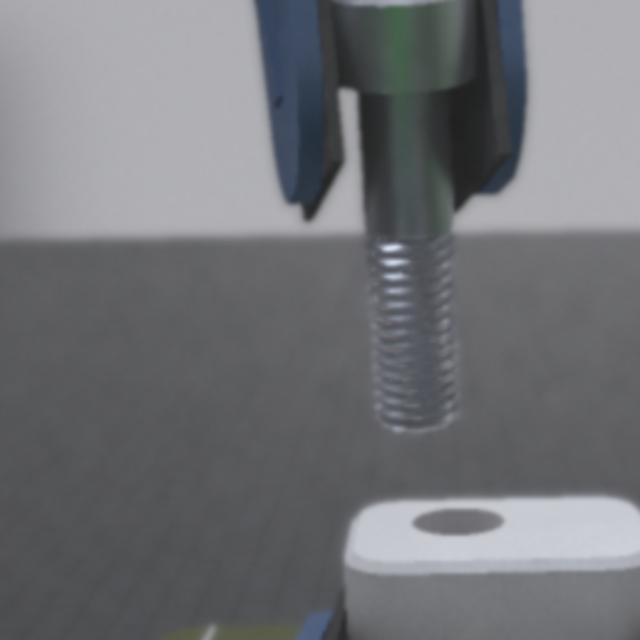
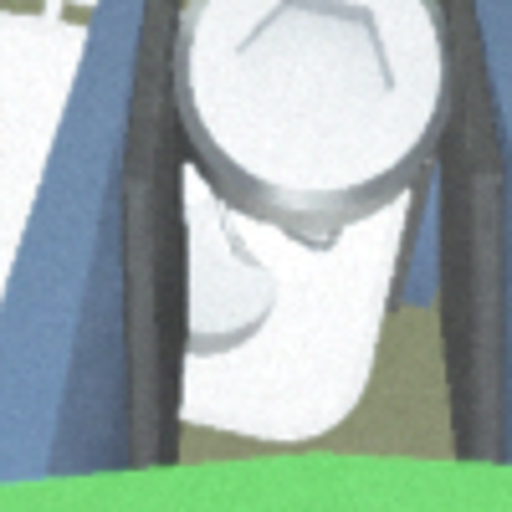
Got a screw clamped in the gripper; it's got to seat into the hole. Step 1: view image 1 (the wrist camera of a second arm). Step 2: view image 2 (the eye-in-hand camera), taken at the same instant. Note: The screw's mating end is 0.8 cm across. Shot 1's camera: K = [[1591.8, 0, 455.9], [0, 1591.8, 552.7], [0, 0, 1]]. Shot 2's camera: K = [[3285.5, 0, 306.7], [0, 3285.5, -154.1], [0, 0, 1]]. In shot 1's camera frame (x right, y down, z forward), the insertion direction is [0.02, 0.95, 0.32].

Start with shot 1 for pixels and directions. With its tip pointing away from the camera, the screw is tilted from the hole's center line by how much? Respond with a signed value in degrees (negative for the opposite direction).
+11

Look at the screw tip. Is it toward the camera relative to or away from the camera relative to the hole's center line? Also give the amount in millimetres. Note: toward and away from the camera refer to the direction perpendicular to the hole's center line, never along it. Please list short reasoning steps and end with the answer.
Tip at [418, 418], hole at [458, 521]
Gap along the axis ≈ 11.7 mm
Pushed straight in, it lands at [421, 540]
Its miss has a component of 17.5 px toward the camera
Scale that way ≈ 3.18 px/mm
Offset = 17.5 / 3.18 = 5.5 mm
Final answer: toward, 5.5 mm
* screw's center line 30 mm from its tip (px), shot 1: [402, 86]
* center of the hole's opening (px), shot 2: [202, 279]
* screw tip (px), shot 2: [279, 203]
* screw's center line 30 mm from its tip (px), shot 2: [306, 102]
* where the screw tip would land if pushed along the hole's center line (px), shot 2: [281, 198]

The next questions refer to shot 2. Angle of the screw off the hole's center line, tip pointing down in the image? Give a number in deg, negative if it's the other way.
+11

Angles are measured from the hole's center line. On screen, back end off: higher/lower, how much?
Higher, 11°
